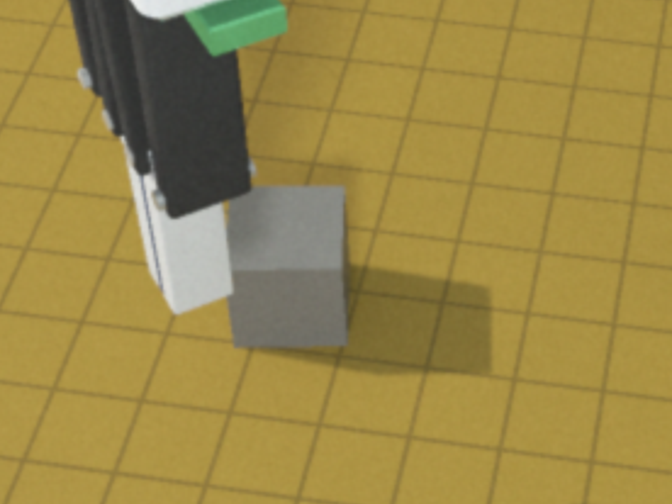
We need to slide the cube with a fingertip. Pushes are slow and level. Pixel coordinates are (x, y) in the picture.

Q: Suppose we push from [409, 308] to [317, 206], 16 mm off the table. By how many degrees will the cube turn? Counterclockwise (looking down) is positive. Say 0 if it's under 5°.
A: 30
